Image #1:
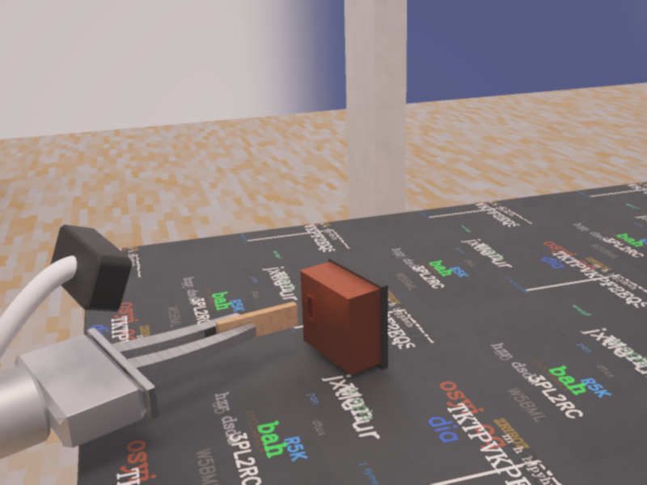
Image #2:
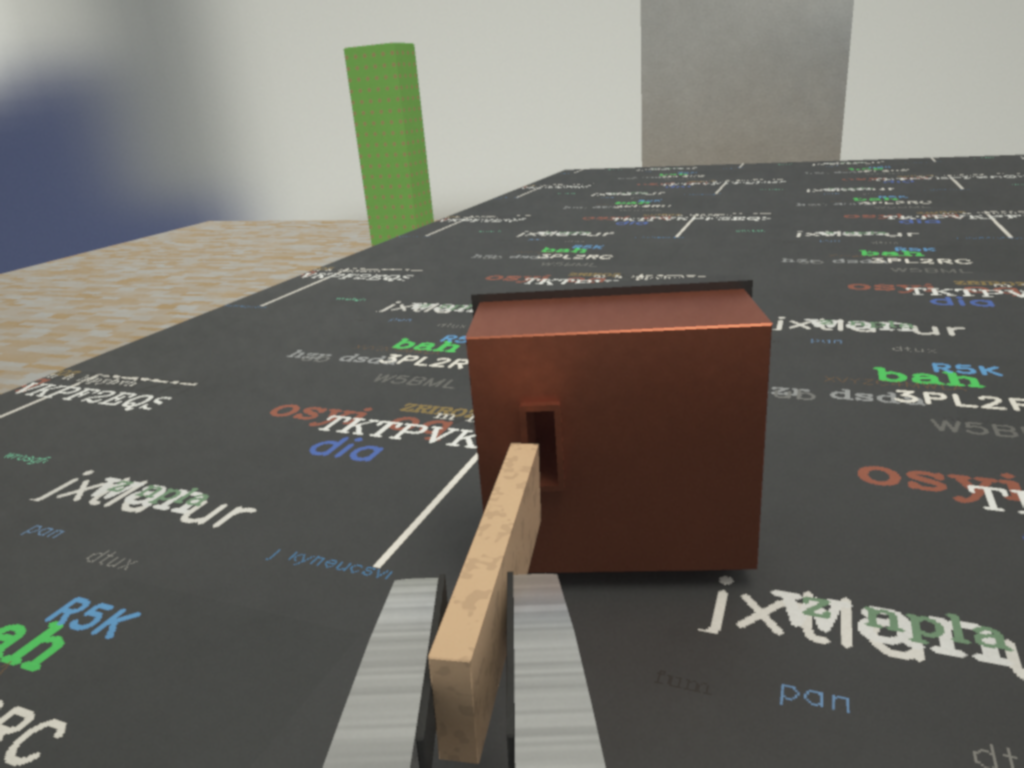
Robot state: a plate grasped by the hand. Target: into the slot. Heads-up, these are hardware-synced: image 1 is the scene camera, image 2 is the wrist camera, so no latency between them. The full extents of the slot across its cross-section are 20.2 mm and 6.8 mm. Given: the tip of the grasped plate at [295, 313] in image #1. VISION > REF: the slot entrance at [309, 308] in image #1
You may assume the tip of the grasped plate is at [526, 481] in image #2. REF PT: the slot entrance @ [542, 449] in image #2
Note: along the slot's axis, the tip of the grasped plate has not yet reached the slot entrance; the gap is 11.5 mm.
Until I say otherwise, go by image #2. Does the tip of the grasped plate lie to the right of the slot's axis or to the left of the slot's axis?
Left

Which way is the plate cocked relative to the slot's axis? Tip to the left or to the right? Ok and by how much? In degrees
6 deg right

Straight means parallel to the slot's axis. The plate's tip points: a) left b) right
b

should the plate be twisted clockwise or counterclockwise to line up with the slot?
counterclockwise

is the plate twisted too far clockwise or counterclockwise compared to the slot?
clockwise

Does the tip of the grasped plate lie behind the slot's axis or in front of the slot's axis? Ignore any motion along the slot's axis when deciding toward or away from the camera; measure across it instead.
Behind

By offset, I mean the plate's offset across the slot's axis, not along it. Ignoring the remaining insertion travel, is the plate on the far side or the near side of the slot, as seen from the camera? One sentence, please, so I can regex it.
It is on the far side.

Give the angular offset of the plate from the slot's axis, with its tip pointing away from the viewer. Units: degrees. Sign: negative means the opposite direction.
-1

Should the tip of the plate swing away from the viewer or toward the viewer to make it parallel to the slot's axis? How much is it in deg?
1 deg away

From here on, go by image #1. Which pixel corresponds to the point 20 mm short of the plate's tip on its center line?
[273, 319]

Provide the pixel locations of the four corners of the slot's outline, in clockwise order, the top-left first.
[307, 296], [311, 299], [312, 321], [308, 318]

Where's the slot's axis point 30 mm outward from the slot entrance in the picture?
[278, 319]

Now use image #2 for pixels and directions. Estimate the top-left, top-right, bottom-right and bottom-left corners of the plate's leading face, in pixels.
[511, 442], [538, 444], [540, 519], [514, 518]

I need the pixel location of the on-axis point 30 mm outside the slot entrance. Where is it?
[537, 517]

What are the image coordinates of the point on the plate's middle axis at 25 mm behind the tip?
[506, 544]

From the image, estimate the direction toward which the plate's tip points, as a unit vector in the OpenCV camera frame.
[0.17, -0.37, 0.91]

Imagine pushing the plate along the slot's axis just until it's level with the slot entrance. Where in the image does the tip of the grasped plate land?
[529, 458]

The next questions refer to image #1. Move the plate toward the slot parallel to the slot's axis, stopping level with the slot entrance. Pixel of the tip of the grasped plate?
[307, 309]

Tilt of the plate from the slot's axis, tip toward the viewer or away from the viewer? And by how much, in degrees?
5 deg toward

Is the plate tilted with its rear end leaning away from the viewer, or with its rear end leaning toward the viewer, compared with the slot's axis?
Away
